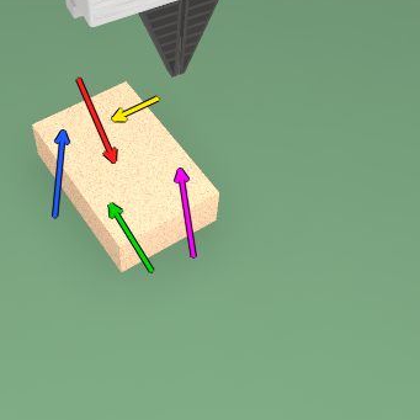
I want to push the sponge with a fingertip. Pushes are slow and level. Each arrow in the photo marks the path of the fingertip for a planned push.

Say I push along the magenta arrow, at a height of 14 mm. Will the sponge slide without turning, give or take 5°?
No.
